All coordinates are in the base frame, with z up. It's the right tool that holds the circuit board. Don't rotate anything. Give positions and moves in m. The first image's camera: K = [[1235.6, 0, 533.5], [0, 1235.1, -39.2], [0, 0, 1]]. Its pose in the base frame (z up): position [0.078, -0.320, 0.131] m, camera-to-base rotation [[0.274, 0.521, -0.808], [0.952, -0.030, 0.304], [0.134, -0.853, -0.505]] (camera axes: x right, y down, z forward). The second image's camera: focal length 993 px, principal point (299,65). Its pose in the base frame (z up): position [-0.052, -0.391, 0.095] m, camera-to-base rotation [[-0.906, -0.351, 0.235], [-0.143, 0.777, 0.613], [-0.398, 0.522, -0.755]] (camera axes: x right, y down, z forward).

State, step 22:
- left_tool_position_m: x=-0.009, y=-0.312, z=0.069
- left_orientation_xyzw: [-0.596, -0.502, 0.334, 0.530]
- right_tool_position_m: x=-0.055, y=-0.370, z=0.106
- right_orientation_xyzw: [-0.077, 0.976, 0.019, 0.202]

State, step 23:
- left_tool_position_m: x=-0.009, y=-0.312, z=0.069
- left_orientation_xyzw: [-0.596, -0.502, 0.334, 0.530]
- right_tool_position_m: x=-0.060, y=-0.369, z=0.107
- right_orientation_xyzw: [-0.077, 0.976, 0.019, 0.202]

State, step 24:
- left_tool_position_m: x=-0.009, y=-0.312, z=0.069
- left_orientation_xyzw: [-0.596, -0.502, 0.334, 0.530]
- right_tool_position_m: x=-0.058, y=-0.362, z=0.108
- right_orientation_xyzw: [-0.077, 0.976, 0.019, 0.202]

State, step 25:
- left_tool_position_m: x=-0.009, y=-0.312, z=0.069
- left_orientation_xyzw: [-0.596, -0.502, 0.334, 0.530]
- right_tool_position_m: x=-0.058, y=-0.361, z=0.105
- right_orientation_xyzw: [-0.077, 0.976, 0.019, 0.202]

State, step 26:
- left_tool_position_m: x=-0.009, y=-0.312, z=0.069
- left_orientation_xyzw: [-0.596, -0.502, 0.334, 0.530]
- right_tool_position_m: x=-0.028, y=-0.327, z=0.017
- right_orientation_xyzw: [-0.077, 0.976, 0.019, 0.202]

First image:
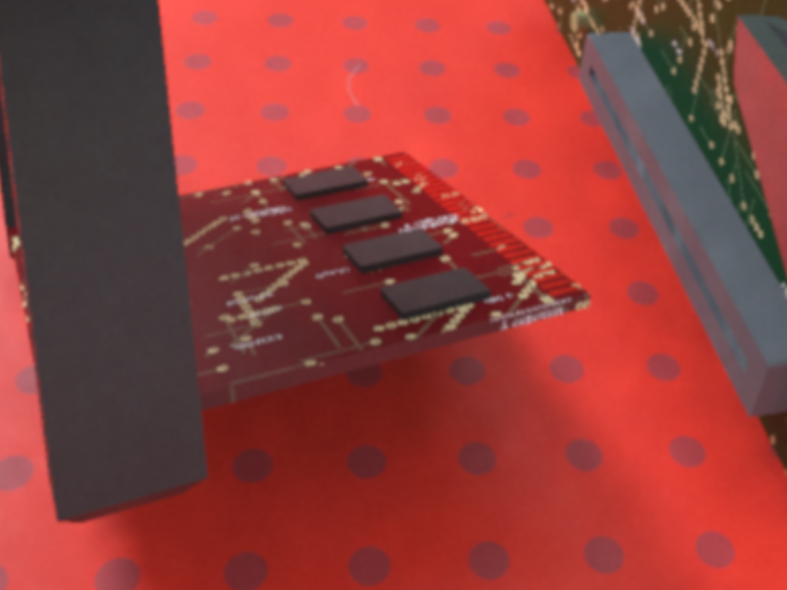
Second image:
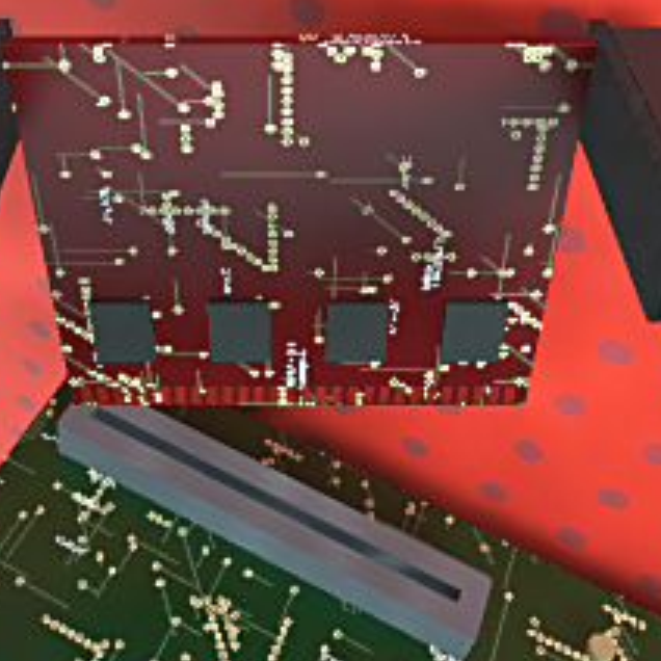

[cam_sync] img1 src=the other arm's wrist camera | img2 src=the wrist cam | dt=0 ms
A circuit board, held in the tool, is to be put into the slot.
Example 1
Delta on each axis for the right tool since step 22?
x=0.027, y=0.043, z=-0.089

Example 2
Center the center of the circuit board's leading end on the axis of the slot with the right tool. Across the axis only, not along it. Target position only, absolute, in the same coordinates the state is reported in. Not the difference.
x=-0.027, y=-0.327, z=0.018

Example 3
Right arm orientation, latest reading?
[-0.077, 0.976, 0.019, 0.202]
